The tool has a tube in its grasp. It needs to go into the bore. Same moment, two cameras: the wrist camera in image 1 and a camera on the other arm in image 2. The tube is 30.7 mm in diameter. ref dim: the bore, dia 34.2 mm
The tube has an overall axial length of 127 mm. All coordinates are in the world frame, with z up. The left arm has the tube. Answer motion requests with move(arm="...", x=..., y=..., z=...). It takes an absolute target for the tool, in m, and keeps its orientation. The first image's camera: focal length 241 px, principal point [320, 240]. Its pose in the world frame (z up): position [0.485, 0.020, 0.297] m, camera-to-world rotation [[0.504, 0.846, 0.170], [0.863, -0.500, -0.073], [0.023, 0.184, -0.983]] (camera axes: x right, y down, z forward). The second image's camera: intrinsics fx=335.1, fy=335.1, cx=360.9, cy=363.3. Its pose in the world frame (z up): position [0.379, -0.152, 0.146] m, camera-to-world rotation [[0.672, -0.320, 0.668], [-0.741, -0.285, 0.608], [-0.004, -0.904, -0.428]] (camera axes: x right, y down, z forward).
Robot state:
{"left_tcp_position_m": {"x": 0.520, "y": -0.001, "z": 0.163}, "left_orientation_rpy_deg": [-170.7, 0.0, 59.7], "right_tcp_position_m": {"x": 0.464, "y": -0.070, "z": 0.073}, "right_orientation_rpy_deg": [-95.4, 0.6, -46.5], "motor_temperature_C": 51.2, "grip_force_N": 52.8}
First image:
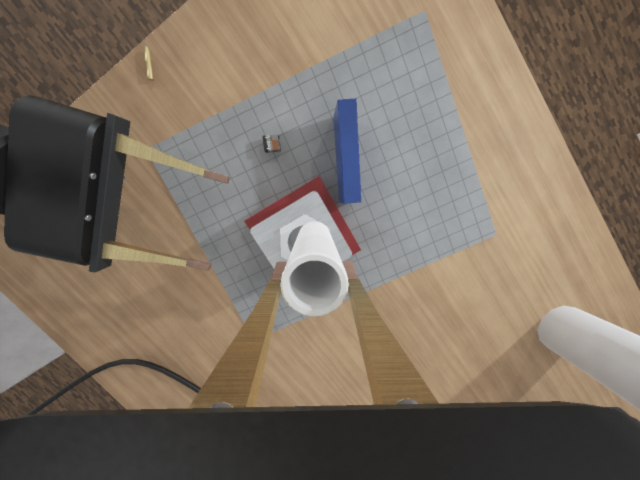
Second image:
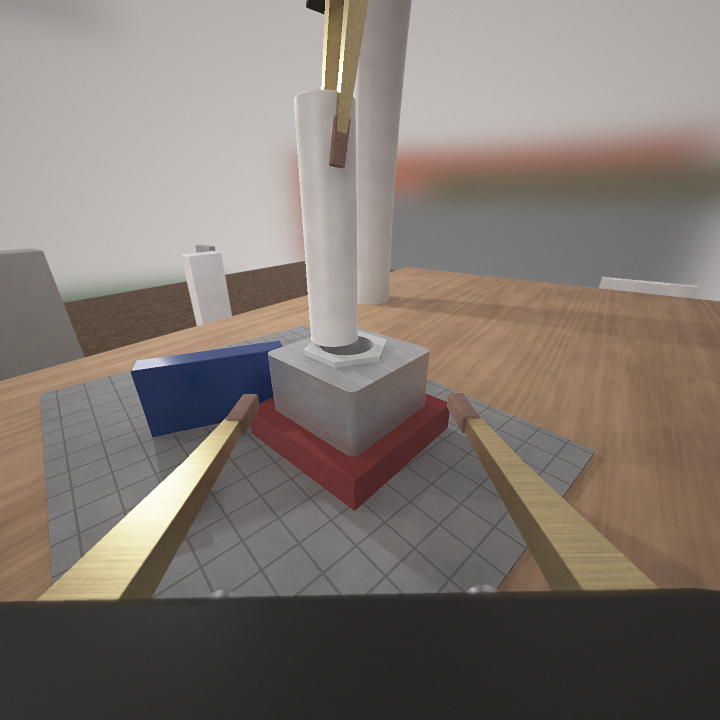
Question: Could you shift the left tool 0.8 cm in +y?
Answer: move(arm="left", x=0.520, y=0.007, z=0.163)
